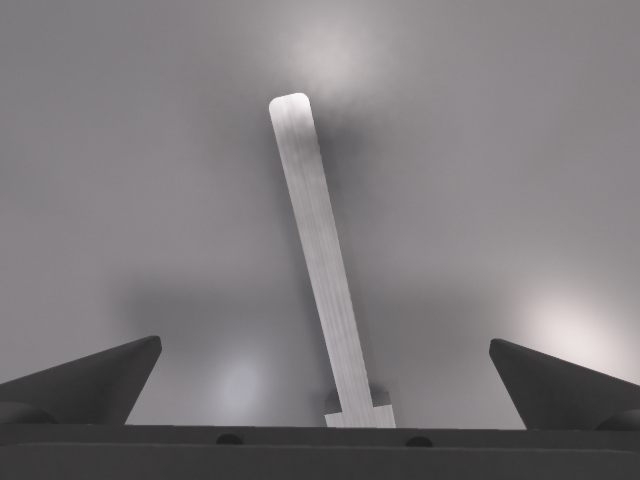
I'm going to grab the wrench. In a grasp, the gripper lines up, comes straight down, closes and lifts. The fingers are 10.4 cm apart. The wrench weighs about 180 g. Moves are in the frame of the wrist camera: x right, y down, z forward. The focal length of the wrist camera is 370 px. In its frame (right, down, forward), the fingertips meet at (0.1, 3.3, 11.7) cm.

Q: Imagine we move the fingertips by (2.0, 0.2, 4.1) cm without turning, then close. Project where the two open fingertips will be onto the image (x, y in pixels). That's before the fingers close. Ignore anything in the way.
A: (249, 322) and (493, 324)

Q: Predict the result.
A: It's held firmly, and lifts cleanly.

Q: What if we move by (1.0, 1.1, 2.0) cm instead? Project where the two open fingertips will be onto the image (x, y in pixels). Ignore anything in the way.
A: (210, 357) and (490, 360)
